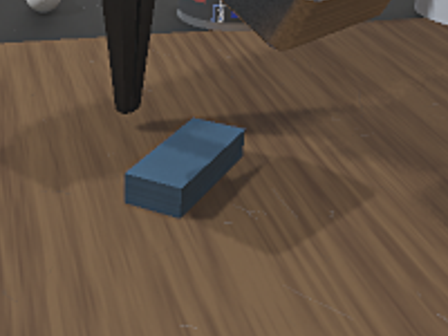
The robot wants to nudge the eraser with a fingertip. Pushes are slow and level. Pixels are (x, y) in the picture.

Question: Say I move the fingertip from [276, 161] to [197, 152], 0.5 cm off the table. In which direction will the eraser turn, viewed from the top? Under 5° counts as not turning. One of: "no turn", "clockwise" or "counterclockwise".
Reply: counterclockwise

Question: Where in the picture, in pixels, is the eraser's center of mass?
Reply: [187, 164]
